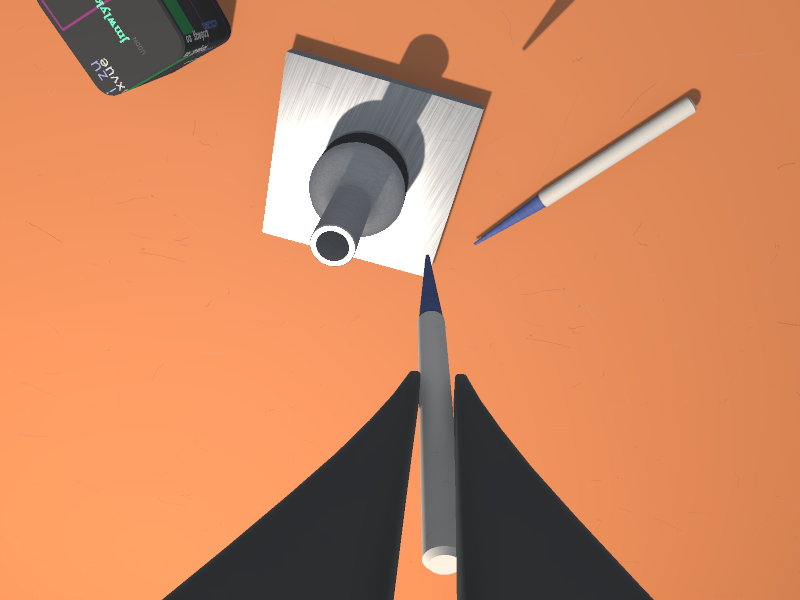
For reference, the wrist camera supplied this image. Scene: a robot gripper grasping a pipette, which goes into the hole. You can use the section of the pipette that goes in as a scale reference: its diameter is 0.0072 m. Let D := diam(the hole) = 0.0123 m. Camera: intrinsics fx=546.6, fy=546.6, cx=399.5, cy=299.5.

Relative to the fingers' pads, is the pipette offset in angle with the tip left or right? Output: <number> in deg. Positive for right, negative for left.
-4

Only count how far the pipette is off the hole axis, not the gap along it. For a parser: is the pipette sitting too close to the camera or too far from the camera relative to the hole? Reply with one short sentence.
It is too close to the camera.

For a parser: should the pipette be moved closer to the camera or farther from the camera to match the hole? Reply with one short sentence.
It should be moved farther from the camera.

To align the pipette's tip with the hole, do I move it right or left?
left

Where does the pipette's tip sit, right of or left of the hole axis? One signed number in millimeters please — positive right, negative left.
33.6

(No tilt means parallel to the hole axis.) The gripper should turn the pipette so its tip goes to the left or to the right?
So the tip goes to the right.

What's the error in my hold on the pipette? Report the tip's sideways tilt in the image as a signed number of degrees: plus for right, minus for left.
-4°

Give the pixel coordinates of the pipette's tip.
(427, 256)

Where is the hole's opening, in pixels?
(332, 246)

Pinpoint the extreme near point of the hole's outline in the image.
(335, 231)

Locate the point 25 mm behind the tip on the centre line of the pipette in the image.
(429, 293)

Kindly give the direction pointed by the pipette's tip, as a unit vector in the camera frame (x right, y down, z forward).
[0.02, -0.53, 0.85]

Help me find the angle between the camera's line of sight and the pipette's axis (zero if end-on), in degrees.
28

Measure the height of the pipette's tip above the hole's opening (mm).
5.3

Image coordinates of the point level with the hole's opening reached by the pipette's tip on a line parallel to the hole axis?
(428, 249)

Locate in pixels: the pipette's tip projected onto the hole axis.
(329, 253)
